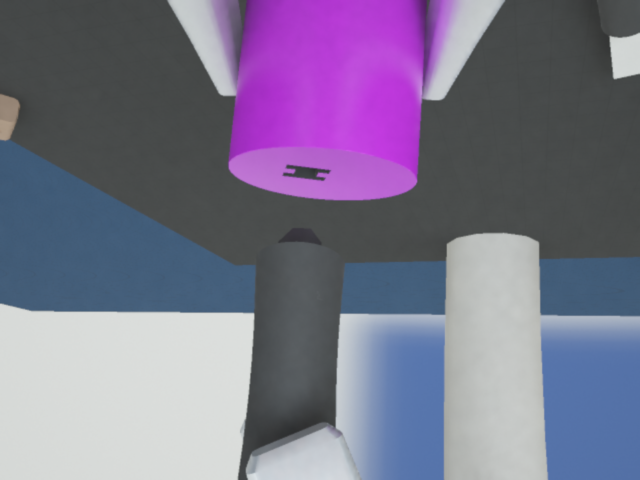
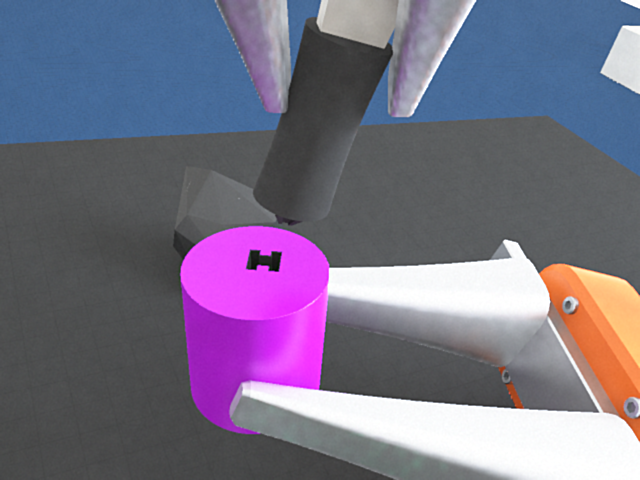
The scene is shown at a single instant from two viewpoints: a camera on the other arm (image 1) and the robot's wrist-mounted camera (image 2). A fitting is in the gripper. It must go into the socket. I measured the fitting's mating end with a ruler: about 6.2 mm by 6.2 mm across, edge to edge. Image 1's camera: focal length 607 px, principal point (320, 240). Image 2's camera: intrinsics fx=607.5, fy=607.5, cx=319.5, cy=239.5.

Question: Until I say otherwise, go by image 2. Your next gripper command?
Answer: Tilt the fitting's back end 15 degrees left, pivoting on its tip. Twist it 12 degrees clockwise, as seen from its back end. Shift the fitting 4 mm left. Then guide it straight in.
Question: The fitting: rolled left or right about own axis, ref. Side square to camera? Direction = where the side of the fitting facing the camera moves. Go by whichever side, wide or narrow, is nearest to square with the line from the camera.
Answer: Right
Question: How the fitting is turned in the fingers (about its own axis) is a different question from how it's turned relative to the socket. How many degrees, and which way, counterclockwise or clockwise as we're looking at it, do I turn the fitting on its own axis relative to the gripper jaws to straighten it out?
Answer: 12 degrees clockwise
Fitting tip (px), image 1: (302, 231)
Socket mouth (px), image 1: (306, 173)
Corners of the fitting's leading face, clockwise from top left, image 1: (292, 227), (310, 228), (311, 235), (294, 235)
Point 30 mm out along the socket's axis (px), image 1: (289, 364)
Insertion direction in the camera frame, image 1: [0.08, -0.98, 0.17]
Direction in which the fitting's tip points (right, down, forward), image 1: [0.04, -0.91, 0.41]
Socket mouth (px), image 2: (264, 260)
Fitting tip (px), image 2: (284, 220)
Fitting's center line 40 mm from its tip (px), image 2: (353, 28)
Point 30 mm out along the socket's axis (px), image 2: (265, 129)
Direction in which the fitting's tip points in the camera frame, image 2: [-0.31, 0.77, 0.56]
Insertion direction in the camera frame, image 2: [-0.06, 0.81, 0.59]
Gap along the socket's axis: 10 mm
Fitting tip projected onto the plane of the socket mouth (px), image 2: (282, 261)
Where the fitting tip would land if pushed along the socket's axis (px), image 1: (308, 166)
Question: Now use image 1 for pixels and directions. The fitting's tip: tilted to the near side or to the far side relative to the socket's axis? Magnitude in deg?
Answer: Far side, 15 degrees
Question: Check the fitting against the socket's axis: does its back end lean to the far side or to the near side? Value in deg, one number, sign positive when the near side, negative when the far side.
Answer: 15
